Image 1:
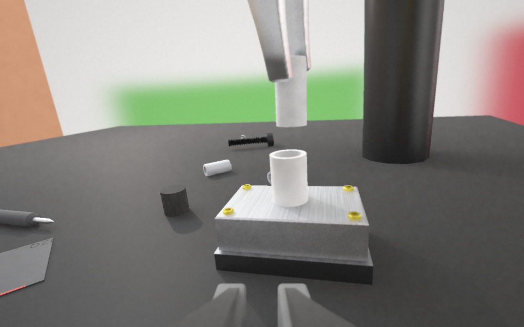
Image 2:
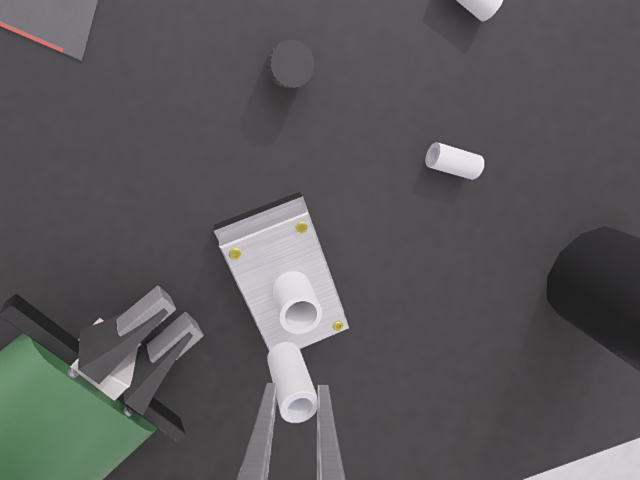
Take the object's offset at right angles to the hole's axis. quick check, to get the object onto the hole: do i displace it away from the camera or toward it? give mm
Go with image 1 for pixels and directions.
away from the camera, 12.8 mm
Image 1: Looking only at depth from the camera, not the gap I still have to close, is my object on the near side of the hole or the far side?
It's on the near side.
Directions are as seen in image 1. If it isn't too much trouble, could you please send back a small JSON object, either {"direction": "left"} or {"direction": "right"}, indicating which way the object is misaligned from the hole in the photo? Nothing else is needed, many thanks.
{"direction": "right"}
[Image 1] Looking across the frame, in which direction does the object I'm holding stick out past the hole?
To the right.
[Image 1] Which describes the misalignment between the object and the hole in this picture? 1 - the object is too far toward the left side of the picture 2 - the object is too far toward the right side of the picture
2
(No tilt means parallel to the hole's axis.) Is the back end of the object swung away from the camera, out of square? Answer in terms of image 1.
Yes
